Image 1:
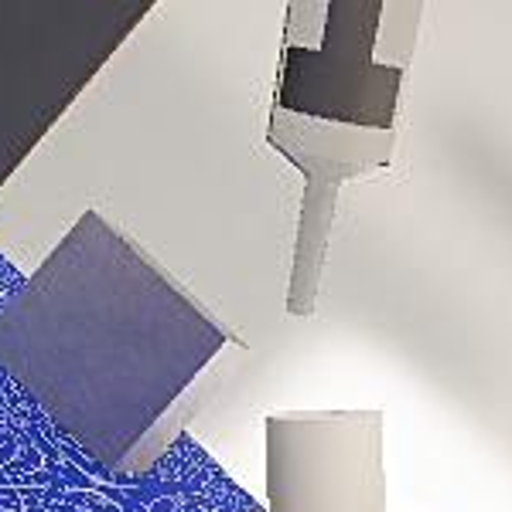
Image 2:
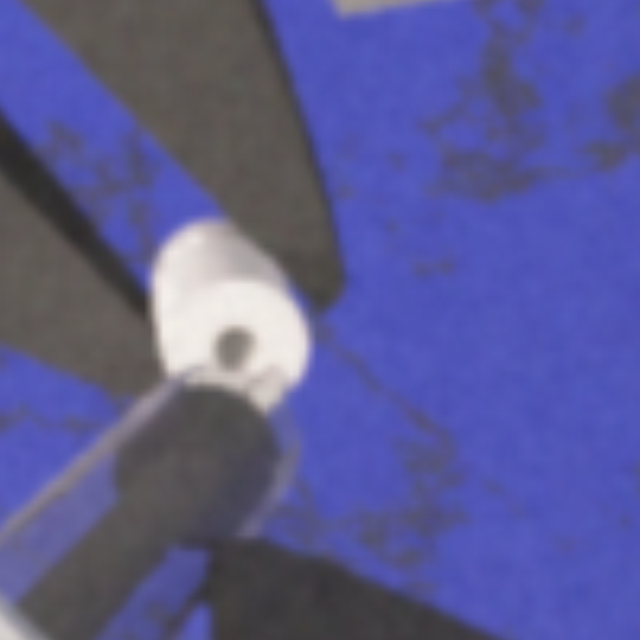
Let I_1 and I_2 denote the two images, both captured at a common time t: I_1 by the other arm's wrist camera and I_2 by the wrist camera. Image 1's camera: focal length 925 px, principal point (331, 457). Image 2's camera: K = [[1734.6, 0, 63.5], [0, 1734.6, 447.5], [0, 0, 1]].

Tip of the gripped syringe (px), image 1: (298, 311)
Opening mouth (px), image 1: (323, 413)
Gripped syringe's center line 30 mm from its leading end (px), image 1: (348, 41)
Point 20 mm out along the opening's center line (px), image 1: (318, 243)
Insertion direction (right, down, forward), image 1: [0.03, 0.99, 0.13]
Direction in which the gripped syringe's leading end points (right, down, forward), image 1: [-0.19, 0.89, 0.41]
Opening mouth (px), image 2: (235, 348)
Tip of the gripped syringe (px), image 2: (275, 380)
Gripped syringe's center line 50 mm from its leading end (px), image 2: (93, 580)
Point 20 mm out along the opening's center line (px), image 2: (256, 422)
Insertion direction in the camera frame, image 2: [0.00, -0.38, 0.92]
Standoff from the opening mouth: 12.2 mm
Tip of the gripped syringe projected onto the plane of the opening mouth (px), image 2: (261, 338)
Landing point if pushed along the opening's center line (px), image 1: (301, 413)
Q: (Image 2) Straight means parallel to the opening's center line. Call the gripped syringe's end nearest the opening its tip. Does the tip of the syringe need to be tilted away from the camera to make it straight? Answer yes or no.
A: no
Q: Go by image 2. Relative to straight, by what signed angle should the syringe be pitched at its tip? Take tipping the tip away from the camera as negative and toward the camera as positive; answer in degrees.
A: +10.2°
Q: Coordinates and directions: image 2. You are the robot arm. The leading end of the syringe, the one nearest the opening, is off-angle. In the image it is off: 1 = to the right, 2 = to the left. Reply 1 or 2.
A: 1
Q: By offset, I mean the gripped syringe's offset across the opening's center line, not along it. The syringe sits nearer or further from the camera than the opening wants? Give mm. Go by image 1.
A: Further, 1.0 mm.
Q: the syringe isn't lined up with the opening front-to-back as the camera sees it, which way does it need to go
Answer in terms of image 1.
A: forward, toward the camera
